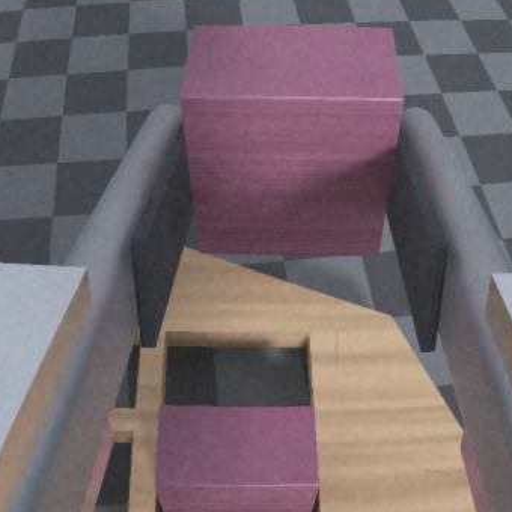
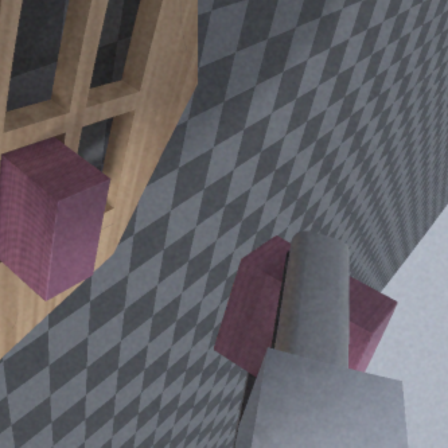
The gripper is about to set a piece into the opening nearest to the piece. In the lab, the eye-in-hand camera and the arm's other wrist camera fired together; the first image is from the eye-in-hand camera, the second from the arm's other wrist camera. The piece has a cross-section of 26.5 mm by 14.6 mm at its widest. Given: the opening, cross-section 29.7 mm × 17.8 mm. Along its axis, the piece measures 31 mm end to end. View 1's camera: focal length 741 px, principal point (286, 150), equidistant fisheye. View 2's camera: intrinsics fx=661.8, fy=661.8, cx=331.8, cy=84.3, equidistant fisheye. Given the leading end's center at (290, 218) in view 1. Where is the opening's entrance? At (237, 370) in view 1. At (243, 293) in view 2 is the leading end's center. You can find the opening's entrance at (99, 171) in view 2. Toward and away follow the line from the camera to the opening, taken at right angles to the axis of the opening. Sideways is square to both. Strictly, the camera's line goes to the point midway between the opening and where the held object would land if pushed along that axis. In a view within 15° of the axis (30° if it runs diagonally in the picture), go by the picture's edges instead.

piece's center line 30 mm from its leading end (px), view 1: (292, 66)
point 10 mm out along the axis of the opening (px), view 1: (236, 346)
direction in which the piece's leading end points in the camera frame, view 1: [-0.01, 0.70, 0.71]
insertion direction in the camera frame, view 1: [-0.05, 0.70, 0.71]
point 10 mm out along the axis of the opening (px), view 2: (128, 192)
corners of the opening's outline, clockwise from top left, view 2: (82, 127), (135, 109), (114, 208), (64, 232)
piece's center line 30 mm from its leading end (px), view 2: (360, 360)
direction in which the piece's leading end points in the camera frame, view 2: [-0.85, -0.40, 0.34]
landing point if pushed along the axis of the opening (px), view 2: (103, 194)
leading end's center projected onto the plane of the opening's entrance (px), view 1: (278, 355)

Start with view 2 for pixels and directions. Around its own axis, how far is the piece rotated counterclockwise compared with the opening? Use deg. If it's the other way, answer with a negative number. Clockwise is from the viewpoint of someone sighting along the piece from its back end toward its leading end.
-3

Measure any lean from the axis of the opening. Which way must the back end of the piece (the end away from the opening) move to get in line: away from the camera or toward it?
Away from the camera

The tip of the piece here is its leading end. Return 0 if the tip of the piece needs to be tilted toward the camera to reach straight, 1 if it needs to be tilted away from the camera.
0

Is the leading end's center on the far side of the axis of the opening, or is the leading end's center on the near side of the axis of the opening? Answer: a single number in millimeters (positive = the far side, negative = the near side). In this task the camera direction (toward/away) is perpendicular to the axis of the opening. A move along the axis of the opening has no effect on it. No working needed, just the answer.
7.9

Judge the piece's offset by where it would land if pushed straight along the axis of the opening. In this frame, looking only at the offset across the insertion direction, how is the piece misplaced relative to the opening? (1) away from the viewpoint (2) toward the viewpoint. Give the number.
1

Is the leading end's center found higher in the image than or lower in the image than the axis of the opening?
lower

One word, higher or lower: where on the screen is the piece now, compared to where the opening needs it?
lower

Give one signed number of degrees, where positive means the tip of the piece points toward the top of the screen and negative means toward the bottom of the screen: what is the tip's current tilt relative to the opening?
-2
